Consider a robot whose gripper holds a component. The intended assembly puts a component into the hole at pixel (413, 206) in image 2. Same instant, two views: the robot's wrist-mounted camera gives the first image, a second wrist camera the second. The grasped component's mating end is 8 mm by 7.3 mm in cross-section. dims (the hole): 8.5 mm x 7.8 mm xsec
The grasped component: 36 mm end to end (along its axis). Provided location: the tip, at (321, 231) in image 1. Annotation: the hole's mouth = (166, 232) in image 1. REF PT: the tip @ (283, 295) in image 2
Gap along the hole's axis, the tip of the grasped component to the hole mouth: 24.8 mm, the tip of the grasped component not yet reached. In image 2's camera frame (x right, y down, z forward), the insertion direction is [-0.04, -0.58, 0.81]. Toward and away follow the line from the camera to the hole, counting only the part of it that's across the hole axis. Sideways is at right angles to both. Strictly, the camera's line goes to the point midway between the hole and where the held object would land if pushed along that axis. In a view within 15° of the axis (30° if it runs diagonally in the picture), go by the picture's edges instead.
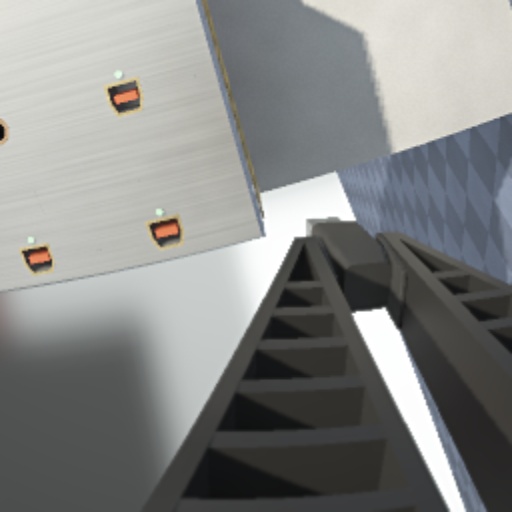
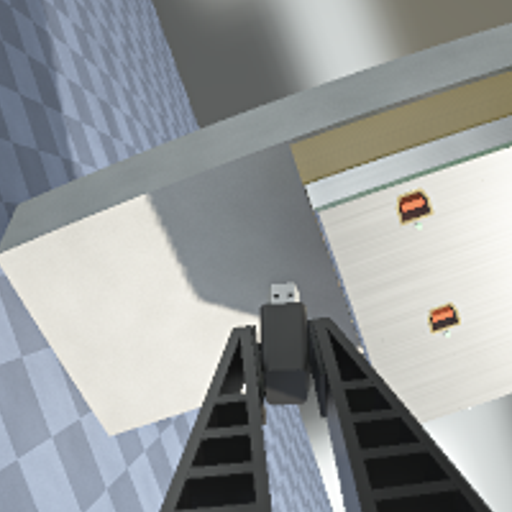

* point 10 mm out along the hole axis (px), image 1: (162, 245)
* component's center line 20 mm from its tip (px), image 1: (344, 259)
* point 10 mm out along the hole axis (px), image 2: (422, 221)
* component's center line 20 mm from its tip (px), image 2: (284, 343)
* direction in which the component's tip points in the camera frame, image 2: [0.05, -0.62, 0.78]
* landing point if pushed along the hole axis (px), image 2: (274, 248)
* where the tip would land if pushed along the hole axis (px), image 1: (308, 201)
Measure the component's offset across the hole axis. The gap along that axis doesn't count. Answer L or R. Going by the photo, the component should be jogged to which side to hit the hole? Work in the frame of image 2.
R
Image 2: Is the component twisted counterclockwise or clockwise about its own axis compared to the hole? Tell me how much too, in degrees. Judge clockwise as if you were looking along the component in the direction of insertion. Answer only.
15.5° clockwise
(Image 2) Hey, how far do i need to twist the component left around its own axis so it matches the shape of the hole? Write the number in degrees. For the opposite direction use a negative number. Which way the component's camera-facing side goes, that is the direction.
+15.5
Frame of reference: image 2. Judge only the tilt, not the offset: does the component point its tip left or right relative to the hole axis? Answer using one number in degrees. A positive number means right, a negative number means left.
+5.6
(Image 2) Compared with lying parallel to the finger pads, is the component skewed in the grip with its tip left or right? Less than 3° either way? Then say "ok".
right
